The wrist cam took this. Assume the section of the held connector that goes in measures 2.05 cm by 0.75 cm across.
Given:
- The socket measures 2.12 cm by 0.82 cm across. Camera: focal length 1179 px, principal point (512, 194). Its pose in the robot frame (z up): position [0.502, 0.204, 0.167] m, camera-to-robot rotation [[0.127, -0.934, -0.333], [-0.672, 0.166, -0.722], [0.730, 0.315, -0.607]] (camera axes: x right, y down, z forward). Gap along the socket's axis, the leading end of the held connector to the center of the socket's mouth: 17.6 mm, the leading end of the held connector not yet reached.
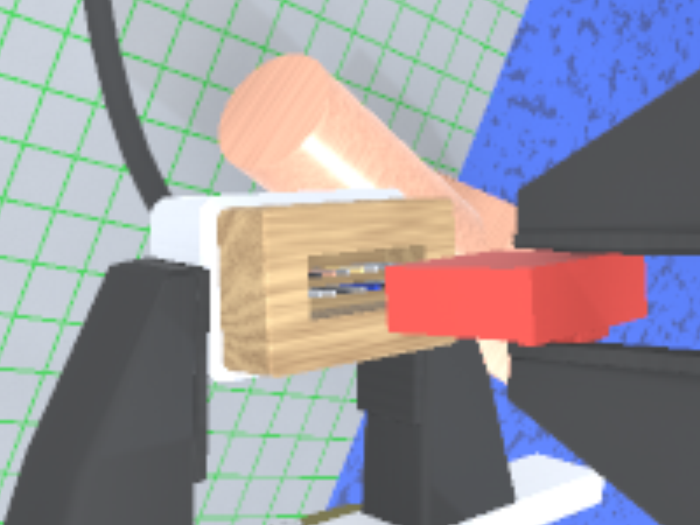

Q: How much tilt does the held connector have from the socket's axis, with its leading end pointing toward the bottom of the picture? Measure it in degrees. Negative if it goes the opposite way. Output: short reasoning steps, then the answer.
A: Leading end at (443, 288)
20 mm back along its center line: (580, 293)
If it were straight, that would be at (576, 295)
The difference has a component of 1.6 px toward the top of the picture
At about 9.16 px/mm, that's 1.6 / 9.16 = 0.2 mm
Its tail end leans asin(0.2 / 20) = 1° that way, so its leading end points toward the bottom of the picture
So: 1

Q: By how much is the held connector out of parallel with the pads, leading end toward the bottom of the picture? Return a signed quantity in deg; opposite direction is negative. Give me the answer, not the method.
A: 1

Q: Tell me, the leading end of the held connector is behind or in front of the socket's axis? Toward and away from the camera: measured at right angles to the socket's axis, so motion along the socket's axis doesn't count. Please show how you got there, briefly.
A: Leading end at (443, 288), socket at (370, 280)
Gap along the axis ≈ 17.6 mm
Pushed straight in, it lands at (345, 284)
Its miss has a component of 24.5 px toward the viewer
Scale that way ≈ 5.69 px/mm
Offset = 24.5 / 5.69 = 4.3 mm
So: In front

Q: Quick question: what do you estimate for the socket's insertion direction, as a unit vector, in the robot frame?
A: [-0.33, 0.05, -0.94]

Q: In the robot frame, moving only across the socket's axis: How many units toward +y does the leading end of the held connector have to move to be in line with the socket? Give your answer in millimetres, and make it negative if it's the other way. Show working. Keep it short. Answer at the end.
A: Move toward the bottom of the picture ≈ -0.6 mm, along [-0.91, 0.25, 0.33]
Move away from the viewer ≈ 4.3 mm, along [-0.25, -0.97, 0.04]
y: -0.6 × 0.25 + 4.3 × -0.97 = -4.3 mm
So: -4.3

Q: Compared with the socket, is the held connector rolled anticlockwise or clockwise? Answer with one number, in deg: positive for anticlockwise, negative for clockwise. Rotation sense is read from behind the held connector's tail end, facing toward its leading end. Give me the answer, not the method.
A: 1

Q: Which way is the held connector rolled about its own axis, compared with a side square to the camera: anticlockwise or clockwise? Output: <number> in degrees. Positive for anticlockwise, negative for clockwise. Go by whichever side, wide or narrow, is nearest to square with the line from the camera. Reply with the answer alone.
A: 8

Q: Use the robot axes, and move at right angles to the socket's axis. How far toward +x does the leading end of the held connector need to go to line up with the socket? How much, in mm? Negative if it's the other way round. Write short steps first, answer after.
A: Move toward the bottom of the picture ≈ -0.6 mm, along [-0.91, 0.25, 0.33]
Move away from the viewer ≈ 4.3 mm, along [-0.25, -0.97, 0.04]
x: -0.6 × -0.91 + 4.3 × -0.25 = -0.5 mm
So: -0.5

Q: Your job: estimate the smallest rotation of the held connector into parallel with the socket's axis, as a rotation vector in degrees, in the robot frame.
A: [-2, 0, 1]

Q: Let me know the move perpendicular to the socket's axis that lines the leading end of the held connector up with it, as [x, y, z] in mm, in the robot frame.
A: [-0.5, -4.3, 0.0]

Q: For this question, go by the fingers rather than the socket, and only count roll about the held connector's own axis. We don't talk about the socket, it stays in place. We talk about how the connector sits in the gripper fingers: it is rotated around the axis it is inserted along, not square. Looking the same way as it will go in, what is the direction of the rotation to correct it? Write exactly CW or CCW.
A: CW

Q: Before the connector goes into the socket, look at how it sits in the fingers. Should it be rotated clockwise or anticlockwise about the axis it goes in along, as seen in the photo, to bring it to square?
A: It should be rotated clockwise.
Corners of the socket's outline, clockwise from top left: (307, 256), (425, 244), (427, 302), (309, 320)
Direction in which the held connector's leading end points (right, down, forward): [-0.79, 0.02, 0.61]
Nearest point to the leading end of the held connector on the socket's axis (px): (468, 284)
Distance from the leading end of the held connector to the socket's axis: 4.3 mm
